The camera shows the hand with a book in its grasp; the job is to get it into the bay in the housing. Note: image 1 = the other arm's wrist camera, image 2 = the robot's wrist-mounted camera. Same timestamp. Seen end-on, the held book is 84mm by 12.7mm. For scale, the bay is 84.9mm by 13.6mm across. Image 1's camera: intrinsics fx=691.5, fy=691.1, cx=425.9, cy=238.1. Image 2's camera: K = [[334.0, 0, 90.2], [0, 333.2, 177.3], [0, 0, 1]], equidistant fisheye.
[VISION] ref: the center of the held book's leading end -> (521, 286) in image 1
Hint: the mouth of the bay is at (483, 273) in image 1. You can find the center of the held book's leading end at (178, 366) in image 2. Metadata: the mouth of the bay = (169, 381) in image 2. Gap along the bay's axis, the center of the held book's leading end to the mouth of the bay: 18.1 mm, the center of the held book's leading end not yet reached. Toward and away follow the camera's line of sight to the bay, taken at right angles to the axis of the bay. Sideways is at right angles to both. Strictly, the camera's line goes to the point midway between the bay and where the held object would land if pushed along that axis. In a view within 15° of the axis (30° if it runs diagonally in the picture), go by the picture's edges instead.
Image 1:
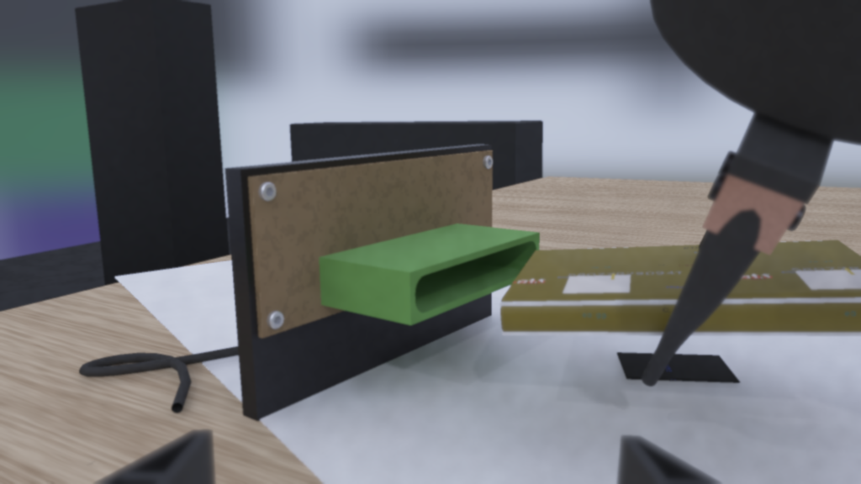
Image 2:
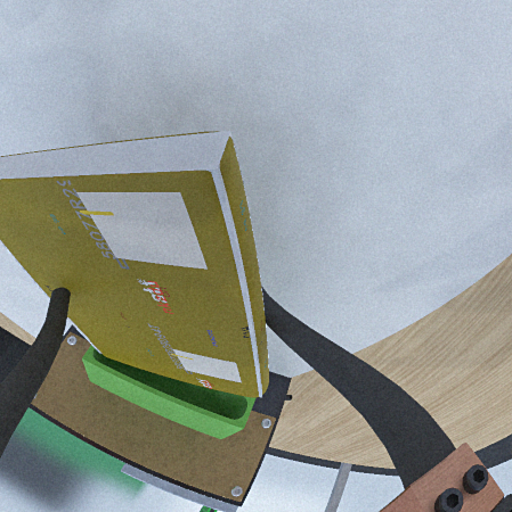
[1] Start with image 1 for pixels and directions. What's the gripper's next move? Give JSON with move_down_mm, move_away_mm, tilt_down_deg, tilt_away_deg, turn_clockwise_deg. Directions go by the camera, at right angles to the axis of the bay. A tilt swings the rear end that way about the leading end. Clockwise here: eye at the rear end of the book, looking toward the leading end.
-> {"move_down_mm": -2.9, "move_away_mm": 0.4, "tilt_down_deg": 10, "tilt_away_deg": -19, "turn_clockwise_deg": 1}
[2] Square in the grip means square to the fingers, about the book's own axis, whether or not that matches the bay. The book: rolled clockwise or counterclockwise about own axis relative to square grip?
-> clockwise
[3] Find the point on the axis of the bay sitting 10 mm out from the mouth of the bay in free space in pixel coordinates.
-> (505, 276)
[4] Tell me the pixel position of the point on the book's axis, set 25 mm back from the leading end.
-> (589, 285)
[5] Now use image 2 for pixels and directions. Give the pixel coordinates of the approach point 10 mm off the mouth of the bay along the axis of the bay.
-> (171, 375)
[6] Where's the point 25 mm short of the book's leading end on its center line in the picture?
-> (163, 343)
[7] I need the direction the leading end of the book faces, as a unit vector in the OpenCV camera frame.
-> [0.43, 0.77, 0.47]
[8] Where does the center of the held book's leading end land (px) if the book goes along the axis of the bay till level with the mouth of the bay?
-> (173, 377)
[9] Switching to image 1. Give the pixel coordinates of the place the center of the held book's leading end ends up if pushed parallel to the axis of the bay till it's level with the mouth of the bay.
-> (481, 280)
